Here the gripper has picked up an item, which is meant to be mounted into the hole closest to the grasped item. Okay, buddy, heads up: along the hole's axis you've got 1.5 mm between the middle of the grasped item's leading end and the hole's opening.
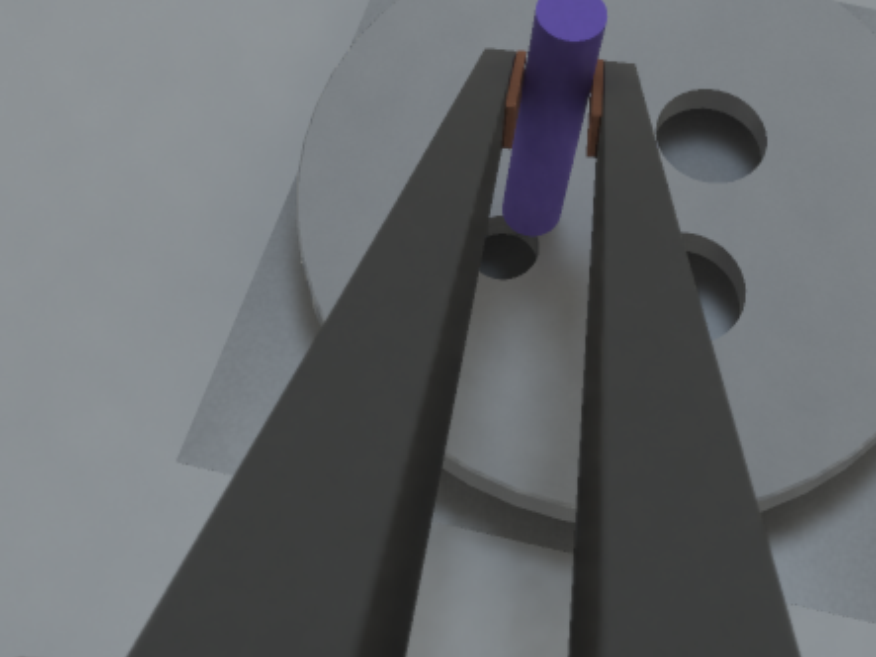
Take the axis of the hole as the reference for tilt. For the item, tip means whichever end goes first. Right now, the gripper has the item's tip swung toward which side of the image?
Left

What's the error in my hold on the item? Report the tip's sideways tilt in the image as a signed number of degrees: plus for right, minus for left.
-3°

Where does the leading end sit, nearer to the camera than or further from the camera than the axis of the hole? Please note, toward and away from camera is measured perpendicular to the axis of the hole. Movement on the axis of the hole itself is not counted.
Further

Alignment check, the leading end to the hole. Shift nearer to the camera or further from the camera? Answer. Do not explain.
Nearer
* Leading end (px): (531, 209)
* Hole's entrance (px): (503, 246)
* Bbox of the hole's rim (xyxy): [467, 215, 539, 279]
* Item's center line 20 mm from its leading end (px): (546, 138)
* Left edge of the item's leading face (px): (502, 207)
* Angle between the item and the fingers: 58°
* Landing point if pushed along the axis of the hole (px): (531, 214)
